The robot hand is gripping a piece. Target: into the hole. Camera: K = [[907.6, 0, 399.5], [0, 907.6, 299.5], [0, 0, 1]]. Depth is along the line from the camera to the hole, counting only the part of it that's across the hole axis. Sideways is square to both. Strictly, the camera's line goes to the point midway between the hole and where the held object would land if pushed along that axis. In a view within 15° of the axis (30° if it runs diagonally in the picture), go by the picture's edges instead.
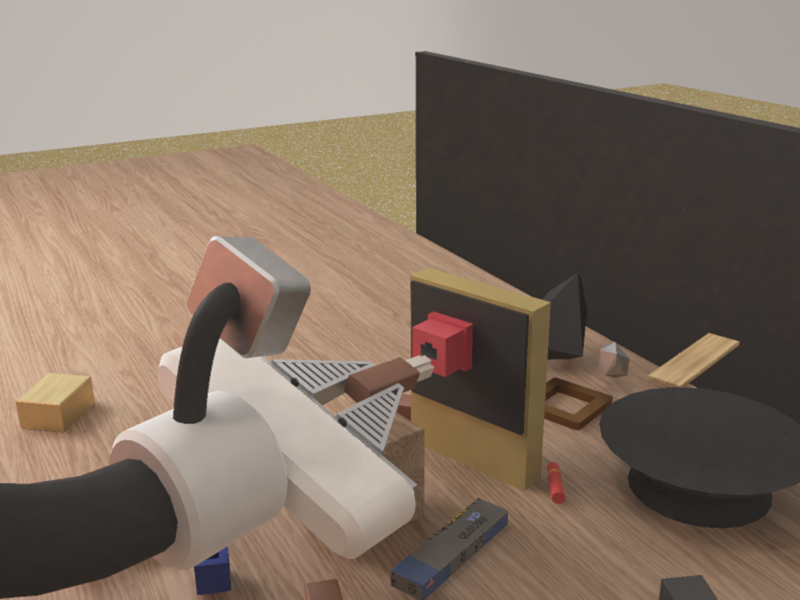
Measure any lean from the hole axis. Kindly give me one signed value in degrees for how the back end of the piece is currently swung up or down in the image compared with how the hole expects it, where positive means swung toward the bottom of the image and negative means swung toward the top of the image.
-5°
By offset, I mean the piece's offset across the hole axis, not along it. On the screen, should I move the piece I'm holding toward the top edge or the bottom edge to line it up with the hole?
top
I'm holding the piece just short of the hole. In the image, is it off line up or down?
down
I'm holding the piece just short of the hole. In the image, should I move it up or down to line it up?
up
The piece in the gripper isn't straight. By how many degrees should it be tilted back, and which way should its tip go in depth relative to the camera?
4°, tip toward the camera
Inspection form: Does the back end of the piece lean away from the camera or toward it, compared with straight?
The back end leans 4° toward the camera.
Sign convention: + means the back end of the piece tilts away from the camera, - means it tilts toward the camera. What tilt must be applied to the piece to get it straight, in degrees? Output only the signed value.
+4
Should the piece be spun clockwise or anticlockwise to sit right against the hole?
anticlockwise
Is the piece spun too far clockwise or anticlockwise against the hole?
clockwise
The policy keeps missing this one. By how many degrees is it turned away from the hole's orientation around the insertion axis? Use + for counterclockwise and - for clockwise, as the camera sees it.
-18°
